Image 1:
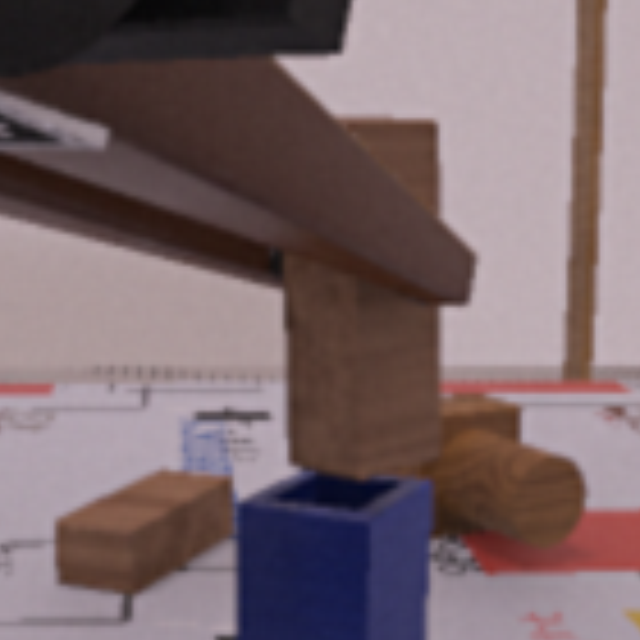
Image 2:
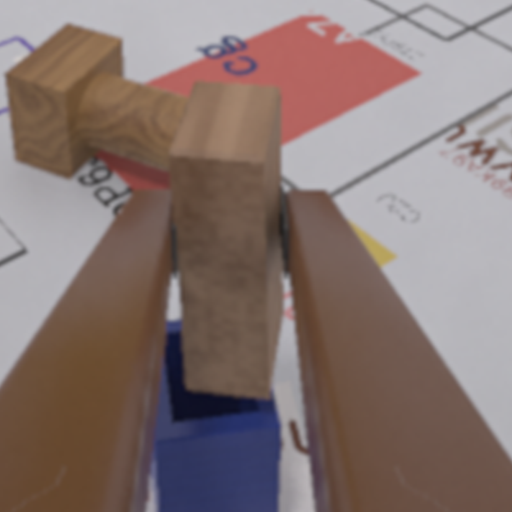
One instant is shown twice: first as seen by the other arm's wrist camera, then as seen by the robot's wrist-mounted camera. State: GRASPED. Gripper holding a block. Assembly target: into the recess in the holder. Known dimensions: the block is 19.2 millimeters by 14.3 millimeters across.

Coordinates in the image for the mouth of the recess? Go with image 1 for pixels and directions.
(337, 490)

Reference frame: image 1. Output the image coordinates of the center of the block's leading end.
(365, 464)

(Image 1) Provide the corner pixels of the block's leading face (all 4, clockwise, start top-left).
(295, 468), (371, 449), (433, 459), (358, 480)

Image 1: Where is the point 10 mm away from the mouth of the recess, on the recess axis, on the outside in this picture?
(338, 427)

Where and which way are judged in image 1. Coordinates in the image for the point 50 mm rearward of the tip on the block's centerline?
(361, 133)

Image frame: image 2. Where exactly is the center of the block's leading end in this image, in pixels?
(237, 353)

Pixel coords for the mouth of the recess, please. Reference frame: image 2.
(208, 370)

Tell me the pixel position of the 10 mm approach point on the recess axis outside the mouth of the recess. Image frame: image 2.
(207, 331)

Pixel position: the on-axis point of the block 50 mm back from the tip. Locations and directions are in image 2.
(227, 127)

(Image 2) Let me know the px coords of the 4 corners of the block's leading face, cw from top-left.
(211, 312), (278, 319), (265, 397), (192, 389)

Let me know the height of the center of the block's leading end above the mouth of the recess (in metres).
0.005 m

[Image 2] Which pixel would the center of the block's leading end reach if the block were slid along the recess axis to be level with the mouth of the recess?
(237, 372)

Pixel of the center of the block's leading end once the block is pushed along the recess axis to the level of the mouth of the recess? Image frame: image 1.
(364, 496)

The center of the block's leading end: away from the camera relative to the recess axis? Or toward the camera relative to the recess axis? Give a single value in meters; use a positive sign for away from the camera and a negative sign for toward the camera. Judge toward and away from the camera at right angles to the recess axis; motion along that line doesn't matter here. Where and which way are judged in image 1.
-0.003

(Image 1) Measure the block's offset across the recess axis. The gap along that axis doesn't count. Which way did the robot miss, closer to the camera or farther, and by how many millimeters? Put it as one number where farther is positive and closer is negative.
-3 mm

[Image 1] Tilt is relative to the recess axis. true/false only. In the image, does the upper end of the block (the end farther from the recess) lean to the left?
true

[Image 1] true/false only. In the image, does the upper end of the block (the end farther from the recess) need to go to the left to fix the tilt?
false

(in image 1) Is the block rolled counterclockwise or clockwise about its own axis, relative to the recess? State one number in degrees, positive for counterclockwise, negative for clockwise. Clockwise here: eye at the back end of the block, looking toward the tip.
-19

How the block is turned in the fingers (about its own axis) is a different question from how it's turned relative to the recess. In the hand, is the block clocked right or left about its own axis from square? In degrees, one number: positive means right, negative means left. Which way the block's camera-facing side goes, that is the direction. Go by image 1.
-10

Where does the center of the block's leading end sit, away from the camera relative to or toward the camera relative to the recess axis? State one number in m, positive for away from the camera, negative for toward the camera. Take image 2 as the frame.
-0.001
